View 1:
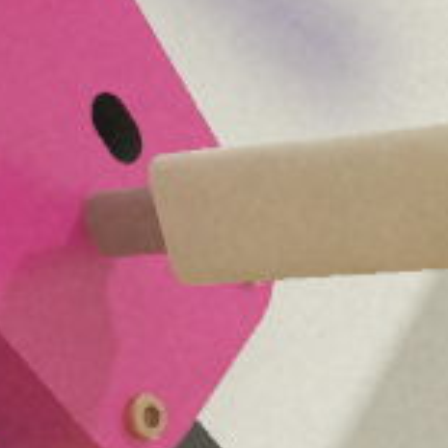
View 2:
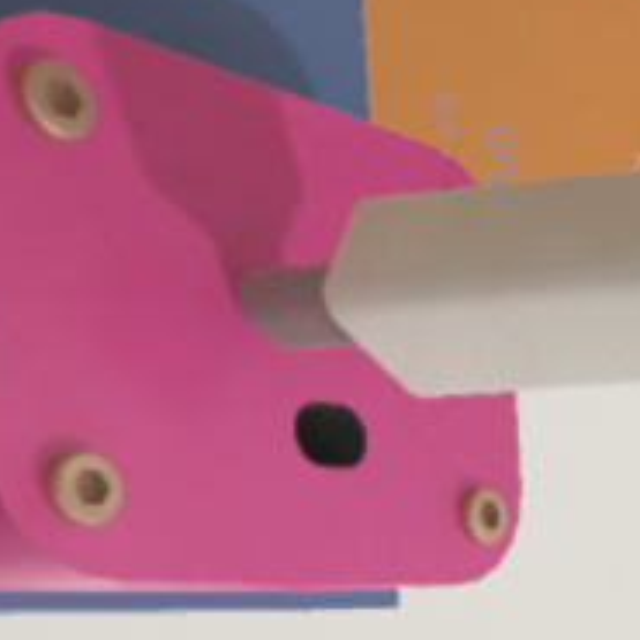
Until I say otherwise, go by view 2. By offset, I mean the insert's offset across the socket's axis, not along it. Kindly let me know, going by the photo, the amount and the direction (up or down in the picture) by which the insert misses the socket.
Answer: Up, 9 mm

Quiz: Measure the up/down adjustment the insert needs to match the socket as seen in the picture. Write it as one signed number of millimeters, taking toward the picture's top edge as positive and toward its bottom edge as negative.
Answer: -9 mm

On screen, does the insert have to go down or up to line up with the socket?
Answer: Down

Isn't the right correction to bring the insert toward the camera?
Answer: No

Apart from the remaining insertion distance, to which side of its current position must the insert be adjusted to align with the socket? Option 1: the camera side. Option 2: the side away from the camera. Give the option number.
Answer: 2

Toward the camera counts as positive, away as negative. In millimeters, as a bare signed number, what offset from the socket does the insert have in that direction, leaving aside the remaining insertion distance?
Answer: 3

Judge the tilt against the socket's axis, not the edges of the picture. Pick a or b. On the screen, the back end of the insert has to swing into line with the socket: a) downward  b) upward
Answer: b

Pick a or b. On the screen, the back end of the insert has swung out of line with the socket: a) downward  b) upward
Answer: a

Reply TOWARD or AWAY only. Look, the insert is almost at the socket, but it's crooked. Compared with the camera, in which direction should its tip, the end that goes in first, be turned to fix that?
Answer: AWAY

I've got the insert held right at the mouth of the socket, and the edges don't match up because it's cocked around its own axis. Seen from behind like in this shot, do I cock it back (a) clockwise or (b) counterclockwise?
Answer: b

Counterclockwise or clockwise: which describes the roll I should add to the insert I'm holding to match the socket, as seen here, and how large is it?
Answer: Counterclockwise, 29.3°.

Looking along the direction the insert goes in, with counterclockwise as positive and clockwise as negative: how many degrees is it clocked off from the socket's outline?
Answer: -29.3°
